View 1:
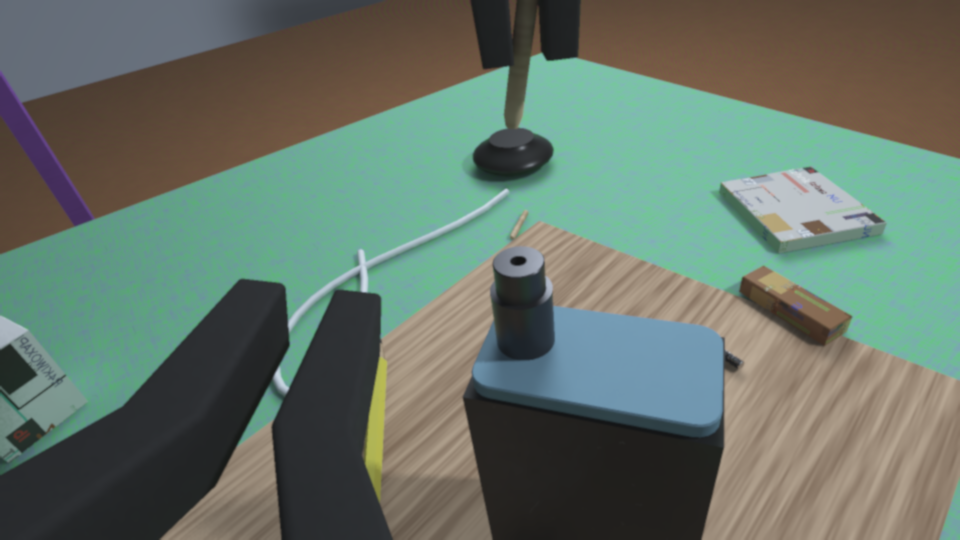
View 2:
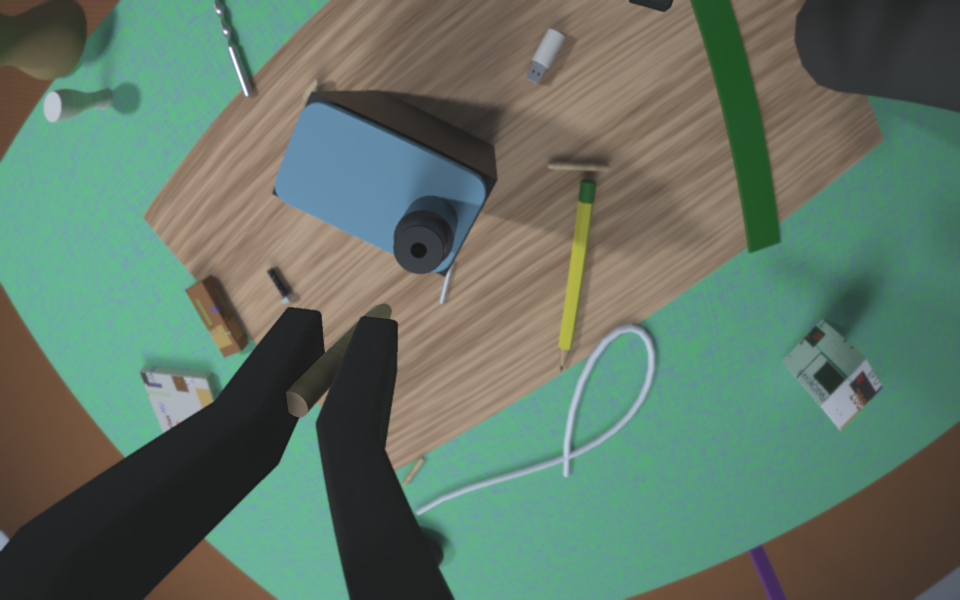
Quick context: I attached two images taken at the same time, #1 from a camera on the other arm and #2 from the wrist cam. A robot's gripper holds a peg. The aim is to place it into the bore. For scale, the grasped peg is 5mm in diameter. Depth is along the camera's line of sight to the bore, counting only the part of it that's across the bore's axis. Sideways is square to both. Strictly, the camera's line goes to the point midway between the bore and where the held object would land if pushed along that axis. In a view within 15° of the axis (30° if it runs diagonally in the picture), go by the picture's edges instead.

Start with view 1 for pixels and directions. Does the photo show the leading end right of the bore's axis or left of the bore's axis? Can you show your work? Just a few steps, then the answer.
Leading end at [511, 126], bore at [518, 260]
Gap along the axis ≈ 45.2 mm
Pushed straight in, it lands at [523, 261]
Its miss has a component of 5.4 px right
Scale that way ≈ 3.2 px/mm
Offset = 5.4 / 3.2 = 1.7 mm
=> Right
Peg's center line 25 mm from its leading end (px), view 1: [524, 27]
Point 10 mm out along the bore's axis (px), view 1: [515, 234]
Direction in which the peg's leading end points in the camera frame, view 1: [-0.08, 0.78, 0.62]
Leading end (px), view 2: [385, 310]
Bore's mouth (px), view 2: [418, 250]
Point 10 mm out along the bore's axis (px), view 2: [413, 261]
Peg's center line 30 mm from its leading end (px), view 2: [321, 376]
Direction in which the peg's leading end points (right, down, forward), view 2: [0.21, -0.37, 0.90]
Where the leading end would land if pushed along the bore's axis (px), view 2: [413, 247]
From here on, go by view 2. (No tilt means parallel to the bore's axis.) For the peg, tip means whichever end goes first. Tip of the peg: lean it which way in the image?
Left
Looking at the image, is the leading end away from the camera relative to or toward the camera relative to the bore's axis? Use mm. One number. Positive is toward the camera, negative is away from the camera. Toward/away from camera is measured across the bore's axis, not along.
+0.3
